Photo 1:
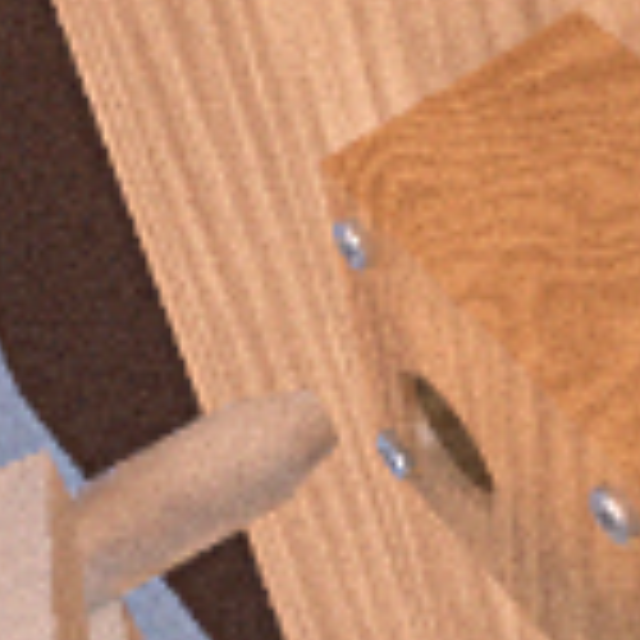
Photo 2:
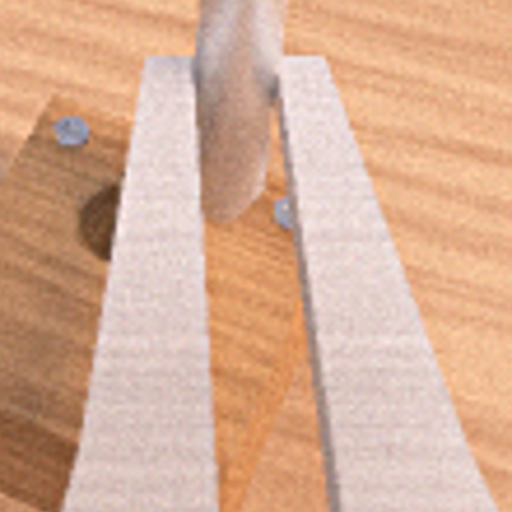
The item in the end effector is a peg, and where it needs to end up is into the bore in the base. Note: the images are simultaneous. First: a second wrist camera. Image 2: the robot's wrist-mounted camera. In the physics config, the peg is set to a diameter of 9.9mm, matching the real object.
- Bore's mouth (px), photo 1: [446, 439]
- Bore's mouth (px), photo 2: [126, 218]
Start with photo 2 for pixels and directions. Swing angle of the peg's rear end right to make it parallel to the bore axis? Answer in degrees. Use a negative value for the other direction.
-1
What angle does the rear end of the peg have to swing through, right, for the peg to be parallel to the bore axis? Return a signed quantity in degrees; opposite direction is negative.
-1
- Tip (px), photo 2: [221, 204]
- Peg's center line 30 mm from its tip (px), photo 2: [237, 55]
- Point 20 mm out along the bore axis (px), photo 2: [125, 133]
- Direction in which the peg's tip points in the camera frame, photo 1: [0.87, -0.48, 0.08]
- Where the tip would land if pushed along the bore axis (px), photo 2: [218, 250]
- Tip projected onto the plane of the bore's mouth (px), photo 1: [430, 350]
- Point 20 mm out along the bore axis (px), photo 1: [262, 553]
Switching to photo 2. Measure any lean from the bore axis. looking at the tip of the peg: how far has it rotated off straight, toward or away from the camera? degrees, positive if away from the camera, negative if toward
-2°
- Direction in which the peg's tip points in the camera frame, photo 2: [-0.02, 0.71, 0.71]
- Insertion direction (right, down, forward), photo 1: [0.86, -0.51, 0.10]
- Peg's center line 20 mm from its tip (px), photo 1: [119, 529]
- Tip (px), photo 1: [321, 416]
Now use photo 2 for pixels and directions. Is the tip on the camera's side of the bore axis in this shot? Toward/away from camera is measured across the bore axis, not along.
Yes
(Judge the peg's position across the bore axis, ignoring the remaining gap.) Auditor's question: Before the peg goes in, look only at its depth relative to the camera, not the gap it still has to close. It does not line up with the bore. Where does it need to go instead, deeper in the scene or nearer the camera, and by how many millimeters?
Deeper in the scene, 5 mm
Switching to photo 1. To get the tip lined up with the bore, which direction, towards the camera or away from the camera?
Away
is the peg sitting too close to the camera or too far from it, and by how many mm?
too close to the camera, 11 mm
